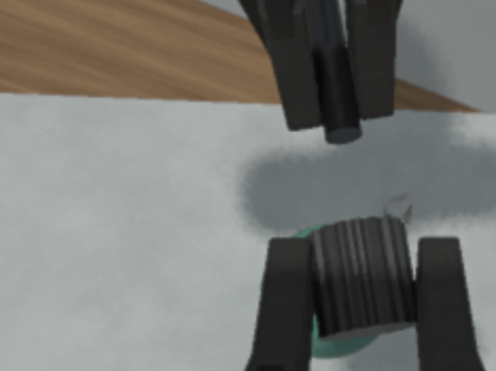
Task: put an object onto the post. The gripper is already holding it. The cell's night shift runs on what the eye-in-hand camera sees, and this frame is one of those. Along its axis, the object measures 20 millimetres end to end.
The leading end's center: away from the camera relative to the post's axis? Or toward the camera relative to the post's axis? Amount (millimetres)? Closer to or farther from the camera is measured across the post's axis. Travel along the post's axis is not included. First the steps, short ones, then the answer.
Leading end at (354, 231), post at (343, 136)
Gap along the axis ≈ 24.4 mm
Pushed straight on, it lands at (335, 118)
Its miss has a component of 19.6 px toward the camera
Scale that way ≈ 2.01 px/mm
Offset = 19.6 / 2.01 = 9.8 mm
So: 9.8 mm toward
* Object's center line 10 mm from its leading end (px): (362, 281)
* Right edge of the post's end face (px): (362, 133)
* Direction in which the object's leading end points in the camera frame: [-0.16, -0.97, 0.20]
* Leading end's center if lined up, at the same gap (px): (362, 243)
